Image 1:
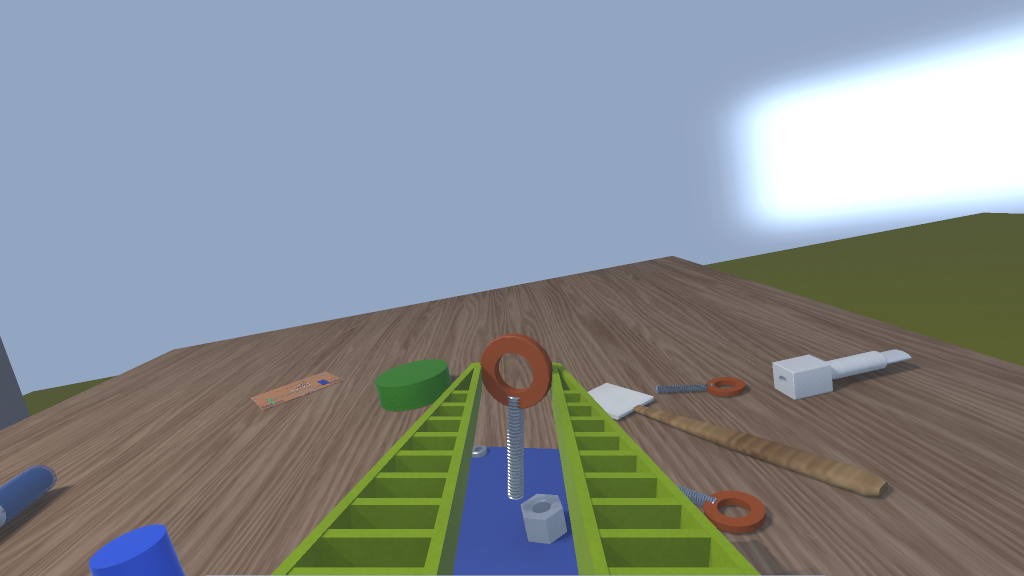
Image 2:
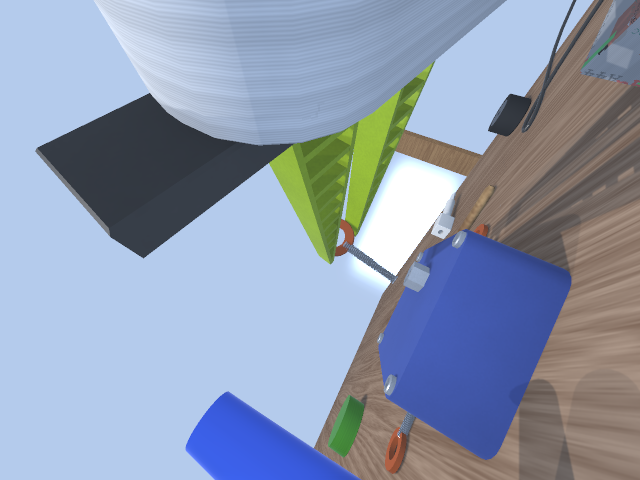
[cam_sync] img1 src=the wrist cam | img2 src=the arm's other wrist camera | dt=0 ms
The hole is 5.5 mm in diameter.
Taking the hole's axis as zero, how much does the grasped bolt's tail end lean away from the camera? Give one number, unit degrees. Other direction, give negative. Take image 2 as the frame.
4
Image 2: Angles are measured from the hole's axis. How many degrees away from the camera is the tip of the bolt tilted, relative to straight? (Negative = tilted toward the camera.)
-4°
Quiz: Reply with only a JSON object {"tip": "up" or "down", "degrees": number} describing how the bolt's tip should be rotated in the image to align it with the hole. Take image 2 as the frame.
{"tip": "up", "degrees": 10}
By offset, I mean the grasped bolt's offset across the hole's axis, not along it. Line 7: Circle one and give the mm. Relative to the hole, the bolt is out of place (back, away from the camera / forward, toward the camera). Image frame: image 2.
Forward, toward the camera, 3 mm
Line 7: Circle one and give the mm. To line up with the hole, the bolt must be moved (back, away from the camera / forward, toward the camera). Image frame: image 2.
Back, away from the camera, 3 mm
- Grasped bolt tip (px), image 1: [515, 495]
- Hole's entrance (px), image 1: [541, 506]
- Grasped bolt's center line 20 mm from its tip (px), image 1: [515, 433]
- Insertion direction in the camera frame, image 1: [0.18, 0.97, 0.17]
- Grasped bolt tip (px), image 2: [395, 280]
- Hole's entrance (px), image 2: [409, 273]
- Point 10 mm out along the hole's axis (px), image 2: [390, 264]
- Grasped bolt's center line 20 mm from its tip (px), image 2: [362, 257]
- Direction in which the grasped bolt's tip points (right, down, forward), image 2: [0.77, 0.56, -0.31]
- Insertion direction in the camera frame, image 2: [0.87, 0.43, -0.25]
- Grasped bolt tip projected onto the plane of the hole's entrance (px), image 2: [404, 284]
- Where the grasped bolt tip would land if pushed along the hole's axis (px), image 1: [518, 509]
